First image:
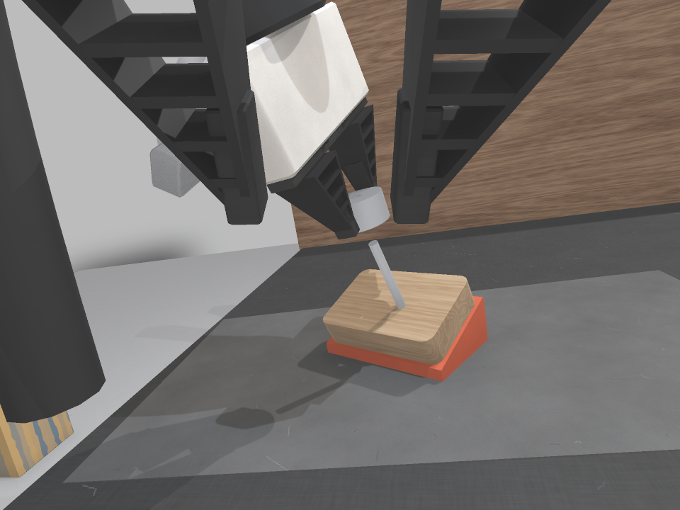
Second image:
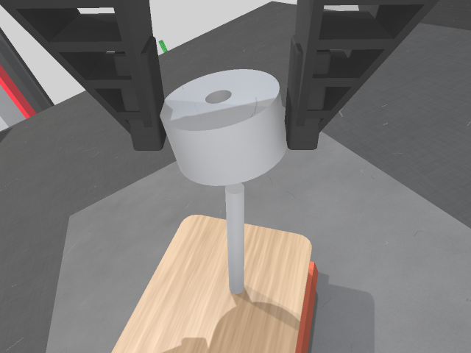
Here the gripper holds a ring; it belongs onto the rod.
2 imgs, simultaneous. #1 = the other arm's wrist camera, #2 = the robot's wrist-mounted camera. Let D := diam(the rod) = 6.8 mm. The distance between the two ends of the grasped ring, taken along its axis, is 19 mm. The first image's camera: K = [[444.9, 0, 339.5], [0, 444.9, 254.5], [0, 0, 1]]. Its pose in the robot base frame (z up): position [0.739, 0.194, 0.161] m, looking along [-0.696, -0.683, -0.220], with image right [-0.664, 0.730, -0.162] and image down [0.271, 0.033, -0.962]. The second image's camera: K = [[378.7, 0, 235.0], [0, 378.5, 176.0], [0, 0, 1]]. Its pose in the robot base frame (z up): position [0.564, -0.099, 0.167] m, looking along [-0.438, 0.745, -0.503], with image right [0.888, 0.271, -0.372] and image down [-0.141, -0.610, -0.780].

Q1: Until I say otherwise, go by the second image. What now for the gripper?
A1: Swing the ring's tail end 11° right, pivoting on its leading end. Shift the ring 1 mm right. Then slide it straight on.
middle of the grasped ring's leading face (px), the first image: [364, 223]
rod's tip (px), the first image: [372, 243]
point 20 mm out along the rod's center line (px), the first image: [362, 219]
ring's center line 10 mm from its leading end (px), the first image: [360, 209]
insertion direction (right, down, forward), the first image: [0.40, 0.79, 0.46]
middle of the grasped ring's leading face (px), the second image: [232, 149]
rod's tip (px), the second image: [234, 187]
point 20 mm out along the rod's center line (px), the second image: [233, 140]
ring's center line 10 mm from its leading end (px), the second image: [225, 123]
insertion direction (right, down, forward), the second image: [0.01, 0.78, 0.63]
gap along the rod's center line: 16 mm
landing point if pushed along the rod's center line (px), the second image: [233, 187]
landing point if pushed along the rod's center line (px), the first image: [373, 242]
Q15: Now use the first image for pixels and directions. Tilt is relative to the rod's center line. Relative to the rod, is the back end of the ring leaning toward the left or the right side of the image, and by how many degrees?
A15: Toward the right side, 6 degrees
